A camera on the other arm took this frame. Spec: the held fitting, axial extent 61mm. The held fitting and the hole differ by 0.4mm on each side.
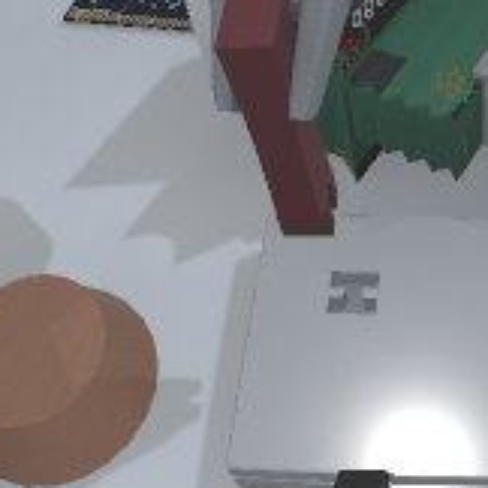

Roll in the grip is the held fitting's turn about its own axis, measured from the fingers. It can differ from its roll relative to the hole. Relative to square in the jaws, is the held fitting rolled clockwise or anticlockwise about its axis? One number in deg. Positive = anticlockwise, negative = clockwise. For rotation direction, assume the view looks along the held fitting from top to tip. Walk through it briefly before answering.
Across its tip, its midline runs from (287, 215) to (335, 215)
Square in the fingers, that would run from (288, 212) to (334, 218)
So it's rolled about 9° anticlockwise
=> 9
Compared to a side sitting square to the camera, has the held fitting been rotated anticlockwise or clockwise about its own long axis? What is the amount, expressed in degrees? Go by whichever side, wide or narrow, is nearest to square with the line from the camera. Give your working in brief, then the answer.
Across its tip, its midline runs from (287, 215) to (335, 215)
Square to the camera, that would run from (288, 223) to (334, 208)
So it's rolled about 20° clockwise
=> clockwise, 20°
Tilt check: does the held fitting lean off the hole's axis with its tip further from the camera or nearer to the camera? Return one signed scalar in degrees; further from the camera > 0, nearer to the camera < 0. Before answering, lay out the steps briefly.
If it were straight, the held fitting would be seen about 38° from end-on
It's seen about 31° from end-on
Its top leans 38 - 31 = 7° nearer to the camera, so its tip points further from the camera
=> 7
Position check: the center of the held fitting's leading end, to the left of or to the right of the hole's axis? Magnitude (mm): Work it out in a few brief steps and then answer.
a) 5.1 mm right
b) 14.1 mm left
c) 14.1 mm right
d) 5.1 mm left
Tip at (311, 215), hole at (353, 292)
Gap along the axis ≈ 29.3 mm
Pushed straight in, it lands at (330, 292)
Its miss has a component of 22.3 px to the left
Scale that way ≈ 4.39 px/mm
Offset = 22.3 / 4.39 = 5.1 mm
=> d
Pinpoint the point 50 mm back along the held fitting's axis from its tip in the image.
(263, 58)
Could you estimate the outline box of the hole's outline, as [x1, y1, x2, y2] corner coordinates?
[327, 271, 379, 314]
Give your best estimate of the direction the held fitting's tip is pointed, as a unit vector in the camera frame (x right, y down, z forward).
[0.00, 0.45, 0.89]
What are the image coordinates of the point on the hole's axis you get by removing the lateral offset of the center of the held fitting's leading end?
(337, 215)
